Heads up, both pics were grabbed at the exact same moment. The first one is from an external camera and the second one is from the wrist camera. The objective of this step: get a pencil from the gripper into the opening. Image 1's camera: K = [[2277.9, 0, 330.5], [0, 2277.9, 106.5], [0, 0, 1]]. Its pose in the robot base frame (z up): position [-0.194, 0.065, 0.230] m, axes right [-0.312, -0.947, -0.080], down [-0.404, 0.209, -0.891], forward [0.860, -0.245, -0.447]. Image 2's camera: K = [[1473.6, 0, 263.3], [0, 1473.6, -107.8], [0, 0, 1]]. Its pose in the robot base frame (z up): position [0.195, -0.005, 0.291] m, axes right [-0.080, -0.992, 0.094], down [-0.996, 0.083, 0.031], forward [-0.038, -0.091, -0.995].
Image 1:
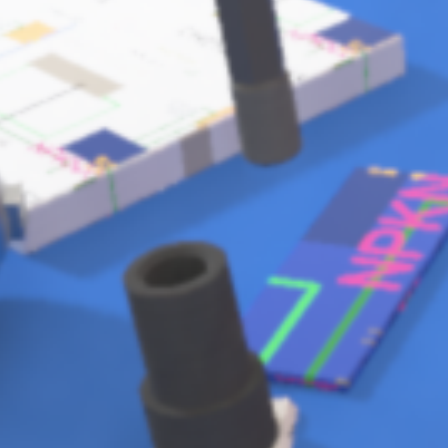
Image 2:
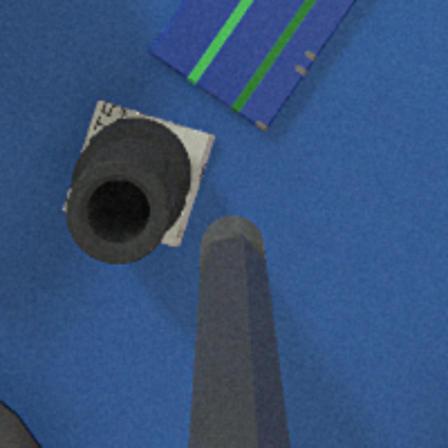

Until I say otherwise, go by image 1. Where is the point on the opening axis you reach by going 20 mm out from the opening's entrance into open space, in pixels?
(149, 162)
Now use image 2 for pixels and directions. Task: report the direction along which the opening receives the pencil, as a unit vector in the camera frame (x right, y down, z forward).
[0.00, 0.00, 1.00]
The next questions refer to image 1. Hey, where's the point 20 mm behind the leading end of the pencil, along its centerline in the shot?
(252, 44)
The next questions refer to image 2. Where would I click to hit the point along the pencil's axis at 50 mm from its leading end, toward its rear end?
(234, 329)
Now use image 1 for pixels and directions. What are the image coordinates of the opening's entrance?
(174, 266)
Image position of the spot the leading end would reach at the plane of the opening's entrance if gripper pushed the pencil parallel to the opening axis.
(292, 239)
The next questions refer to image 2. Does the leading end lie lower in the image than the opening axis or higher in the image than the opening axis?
lower
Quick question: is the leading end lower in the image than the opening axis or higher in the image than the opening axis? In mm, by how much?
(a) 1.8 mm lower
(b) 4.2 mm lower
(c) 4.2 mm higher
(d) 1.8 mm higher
a
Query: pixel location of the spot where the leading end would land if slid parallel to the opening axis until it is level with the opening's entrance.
(234, 223)
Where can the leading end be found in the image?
(232, 246)
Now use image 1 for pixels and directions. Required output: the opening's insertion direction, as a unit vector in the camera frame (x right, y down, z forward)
[0.18, 0.88, 0.43]
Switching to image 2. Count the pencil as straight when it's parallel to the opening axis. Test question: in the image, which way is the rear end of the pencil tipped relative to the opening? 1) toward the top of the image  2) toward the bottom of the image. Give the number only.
1
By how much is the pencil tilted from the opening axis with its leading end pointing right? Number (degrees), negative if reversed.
-2
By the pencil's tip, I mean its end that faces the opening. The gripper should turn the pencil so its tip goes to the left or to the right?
So the tip goes to the right.
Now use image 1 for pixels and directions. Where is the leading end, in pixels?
(273, 155)
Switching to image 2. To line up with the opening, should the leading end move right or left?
left
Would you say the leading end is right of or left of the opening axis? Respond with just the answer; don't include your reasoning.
right
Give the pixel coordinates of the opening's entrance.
(117, 212)
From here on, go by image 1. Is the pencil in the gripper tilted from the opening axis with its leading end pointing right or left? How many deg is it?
left, 1°
